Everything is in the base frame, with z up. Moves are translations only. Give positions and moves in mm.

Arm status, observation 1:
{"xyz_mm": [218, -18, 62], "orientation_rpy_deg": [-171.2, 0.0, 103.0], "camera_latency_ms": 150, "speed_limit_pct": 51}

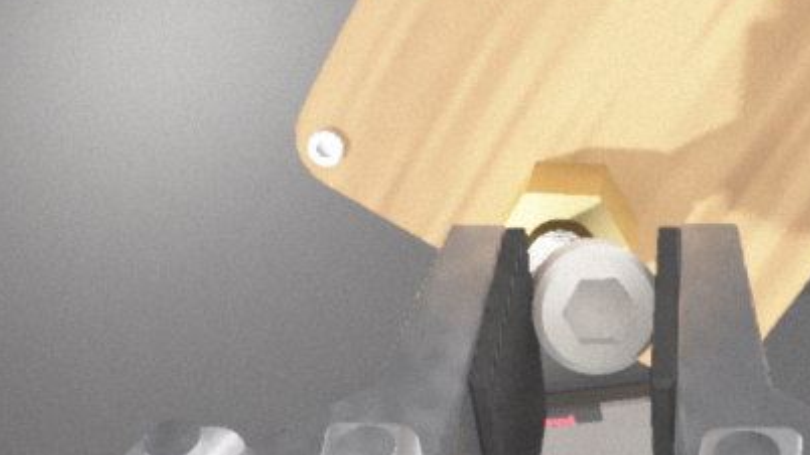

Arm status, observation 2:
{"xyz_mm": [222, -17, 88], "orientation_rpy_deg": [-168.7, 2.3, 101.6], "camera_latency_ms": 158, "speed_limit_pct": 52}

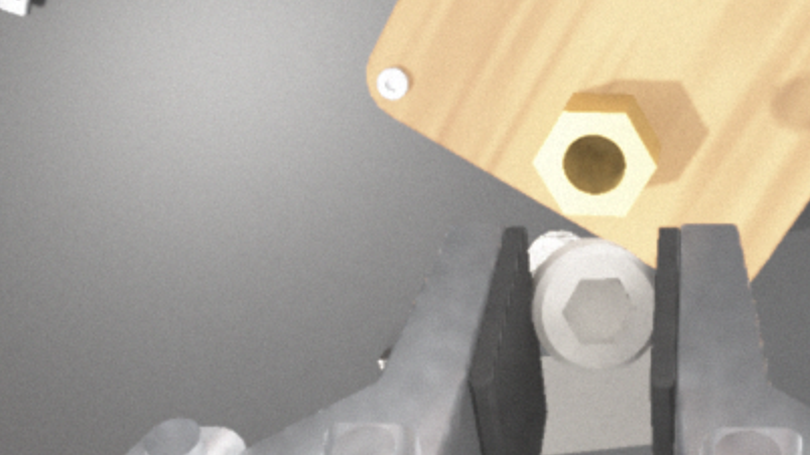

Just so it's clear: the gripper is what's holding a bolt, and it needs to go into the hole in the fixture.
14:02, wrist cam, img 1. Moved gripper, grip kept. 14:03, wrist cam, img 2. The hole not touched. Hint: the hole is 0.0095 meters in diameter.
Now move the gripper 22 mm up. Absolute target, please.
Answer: [222, -17, 110]

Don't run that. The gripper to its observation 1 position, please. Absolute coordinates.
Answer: [218, -18, 62]

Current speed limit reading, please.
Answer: 52%
